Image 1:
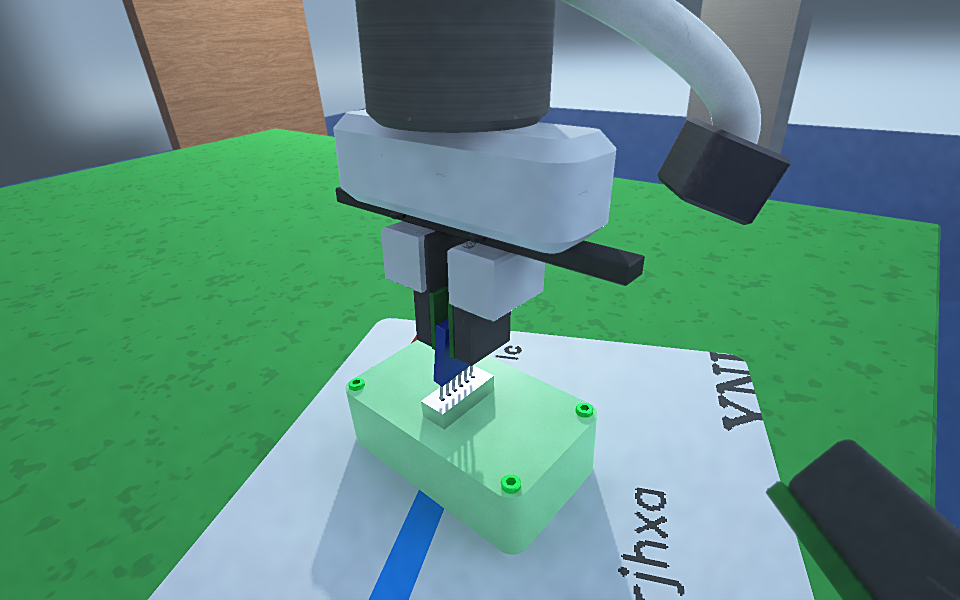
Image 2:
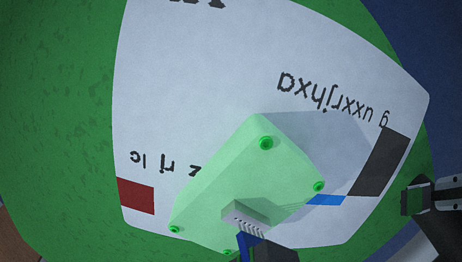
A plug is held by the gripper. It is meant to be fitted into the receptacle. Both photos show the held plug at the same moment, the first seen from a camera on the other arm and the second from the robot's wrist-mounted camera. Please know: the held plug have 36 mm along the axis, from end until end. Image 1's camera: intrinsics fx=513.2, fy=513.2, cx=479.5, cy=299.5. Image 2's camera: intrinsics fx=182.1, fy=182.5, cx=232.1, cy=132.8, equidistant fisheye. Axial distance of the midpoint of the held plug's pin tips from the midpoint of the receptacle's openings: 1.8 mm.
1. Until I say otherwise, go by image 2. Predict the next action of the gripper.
Tilt the plug's back end 8° left and 7° away from the camera, pivoting on its tip. Move the plug 1.3 mm left and 0.8 mm towards the camera. Then push it straight in.
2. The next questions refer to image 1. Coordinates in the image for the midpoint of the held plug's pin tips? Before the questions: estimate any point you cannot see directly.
(456, 386)
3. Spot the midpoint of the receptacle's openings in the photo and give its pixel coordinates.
(458, 387)
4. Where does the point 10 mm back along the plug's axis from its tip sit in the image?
(457, 368)
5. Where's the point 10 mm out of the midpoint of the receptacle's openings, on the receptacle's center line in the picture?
(456, 367)
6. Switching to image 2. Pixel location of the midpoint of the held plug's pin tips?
(250, 227)
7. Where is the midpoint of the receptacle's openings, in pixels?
(247, 224)
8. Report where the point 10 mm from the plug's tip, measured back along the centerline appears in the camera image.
(254, 239)
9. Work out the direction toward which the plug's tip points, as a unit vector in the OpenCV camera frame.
[-0.15, -0.26, 0.95]
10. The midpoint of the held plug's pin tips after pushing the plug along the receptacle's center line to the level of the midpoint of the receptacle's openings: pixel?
(249, 224)
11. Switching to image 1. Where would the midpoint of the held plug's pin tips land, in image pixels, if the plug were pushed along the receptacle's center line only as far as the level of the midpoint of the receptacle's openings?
(456, 390)
